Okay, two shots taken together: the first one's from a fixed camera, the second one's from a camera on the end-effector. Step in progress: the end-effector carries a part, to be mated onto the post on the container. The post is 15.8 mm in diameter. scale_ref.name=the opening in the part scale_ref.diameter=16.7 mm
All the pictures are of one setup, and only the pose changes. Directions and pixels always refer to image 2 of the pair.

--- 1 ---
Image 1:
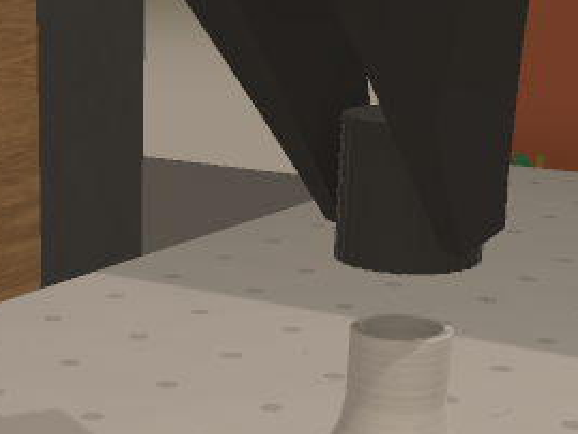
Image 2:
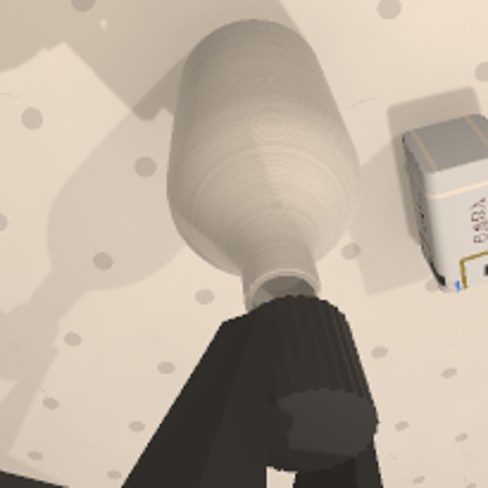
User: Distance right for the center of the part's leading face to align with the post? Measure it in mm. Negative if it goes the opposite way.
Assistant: 0.0

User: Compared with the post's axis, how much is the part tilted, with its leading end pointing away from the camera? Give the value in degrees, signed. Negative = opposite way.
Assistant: 0

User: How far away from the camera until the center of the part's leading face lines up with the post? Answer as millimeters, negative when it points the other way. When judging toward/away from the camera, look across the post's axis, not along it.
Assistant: 0.0
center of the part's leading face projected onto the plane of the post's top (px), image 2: (284, 301)

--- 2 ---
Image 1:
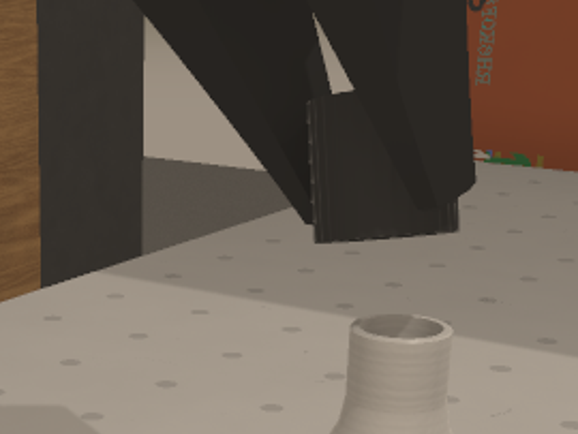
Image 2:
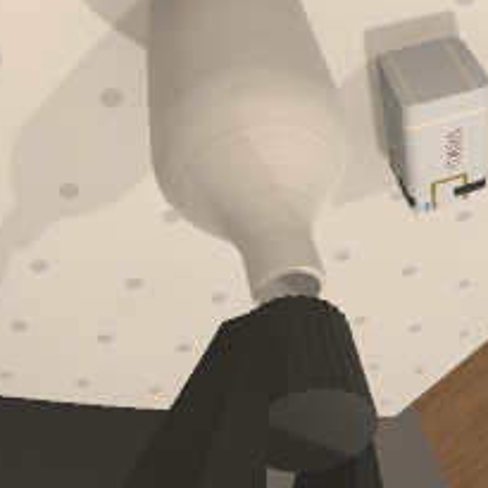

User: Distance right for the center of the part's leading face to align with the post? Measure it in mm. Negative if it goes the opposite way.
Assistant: 2.3

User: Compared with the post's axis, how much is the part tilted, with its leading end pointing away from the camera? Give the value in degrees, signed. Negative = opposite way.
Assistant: 15

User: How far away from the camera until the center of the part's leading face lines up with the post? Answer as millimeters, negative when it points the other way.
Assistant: 4.3
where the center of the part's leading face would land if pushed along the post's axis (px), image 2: (275, 284)

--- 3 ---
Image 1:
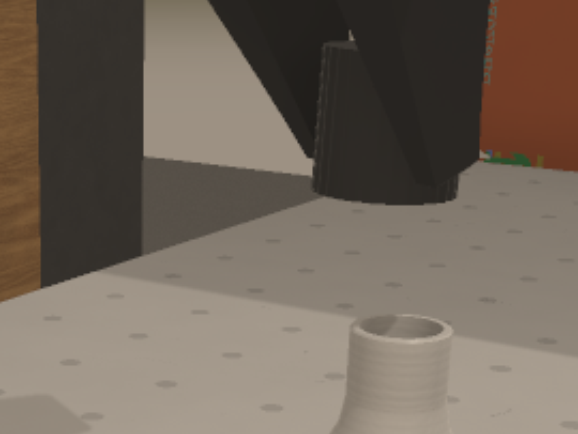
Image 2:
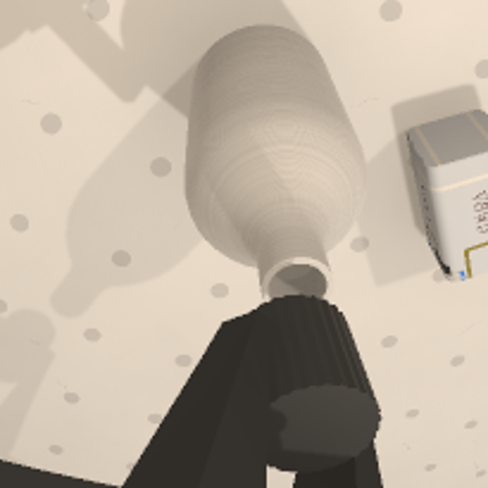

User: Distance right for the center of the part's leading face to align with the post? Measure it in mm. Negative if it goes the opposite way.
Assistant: 3.4

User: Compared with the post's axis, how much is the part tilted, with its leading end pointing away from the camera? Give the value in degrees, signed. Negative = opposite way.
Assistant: 1

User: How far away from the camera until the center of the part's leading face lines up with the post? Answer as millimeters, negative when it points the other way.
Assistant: 4.9
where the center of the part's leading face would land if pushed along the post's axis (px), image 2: (278, 273)

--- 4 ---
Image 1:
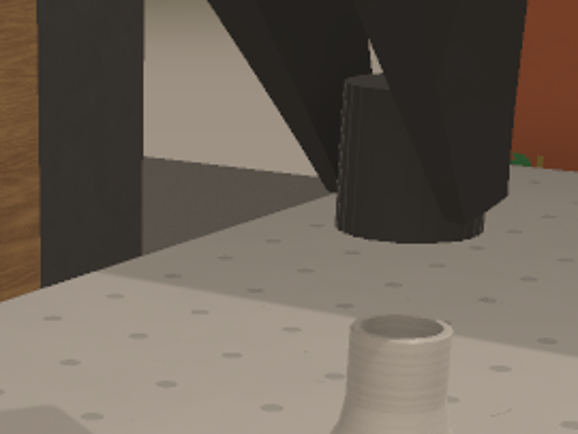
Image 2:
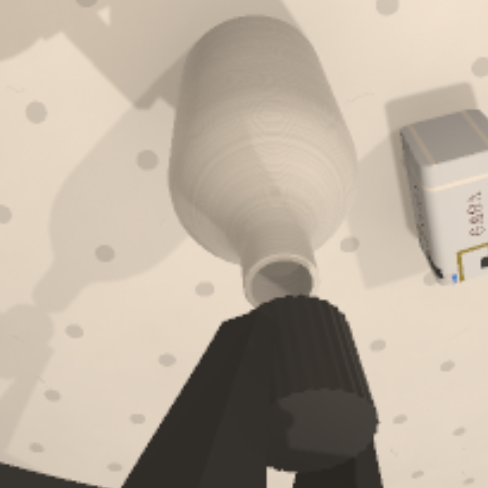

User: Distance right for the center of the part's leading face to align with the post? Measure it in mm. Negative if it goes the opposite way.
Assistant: 0.1

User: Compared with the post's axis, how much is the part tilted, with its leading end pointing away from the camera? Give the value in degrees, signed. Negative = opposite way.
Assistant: 0

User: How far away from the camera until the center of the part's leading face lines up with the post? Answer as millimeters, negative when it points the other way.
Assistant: -0.1
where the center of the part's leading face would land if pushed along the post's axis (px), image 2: (281, 286)

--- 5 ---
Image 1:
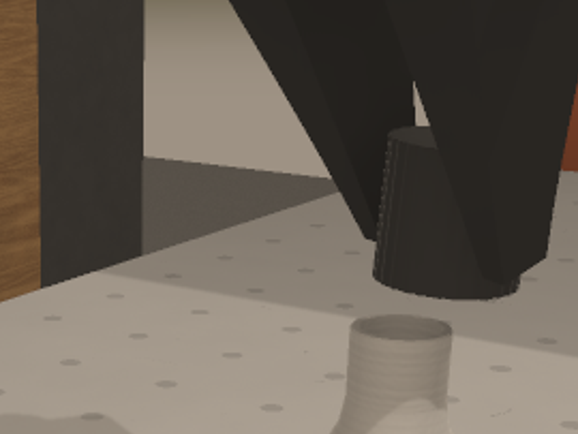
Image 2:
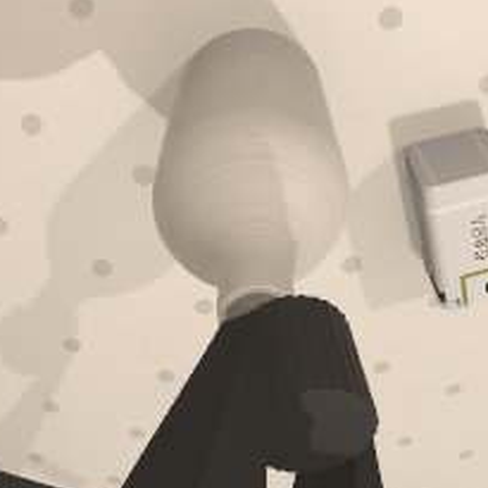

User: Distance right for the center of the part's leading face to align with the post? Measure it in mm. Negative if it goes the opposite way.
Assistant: -6.1

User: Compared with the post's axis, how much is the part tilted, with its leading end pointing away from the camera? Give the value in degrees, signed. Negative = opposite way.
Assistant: -1
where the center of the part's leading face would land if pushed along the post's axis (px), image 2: (288, 314)

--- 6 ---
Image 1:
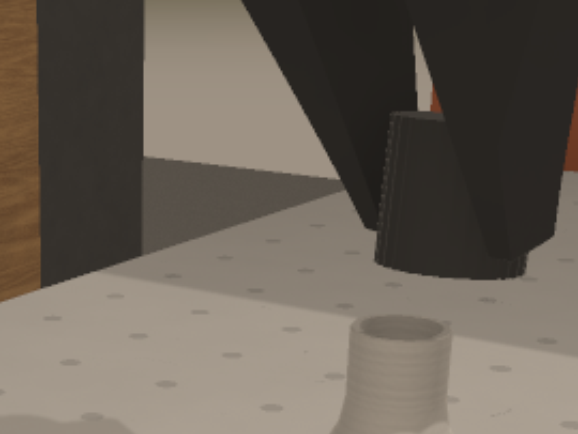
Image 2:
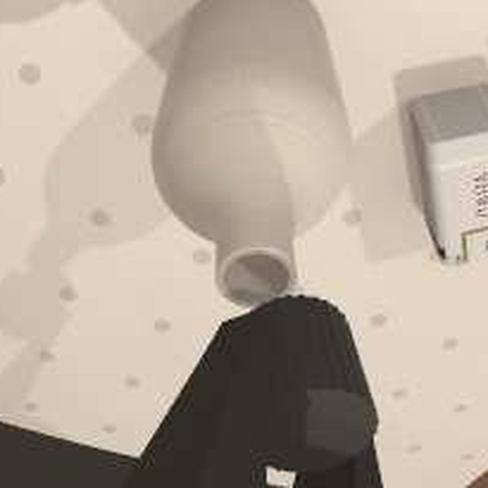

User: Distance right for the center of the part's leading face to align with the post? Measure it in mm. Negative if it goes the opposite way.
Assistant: -5.6

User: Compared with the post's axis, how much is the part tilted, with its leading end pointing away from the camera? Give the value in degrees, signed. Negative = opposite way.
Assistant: 4

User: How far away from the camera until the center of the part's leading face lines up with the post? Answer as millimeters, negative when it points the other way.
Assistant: -5.6
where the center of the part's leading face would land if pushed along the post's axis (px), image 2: (286, 298)
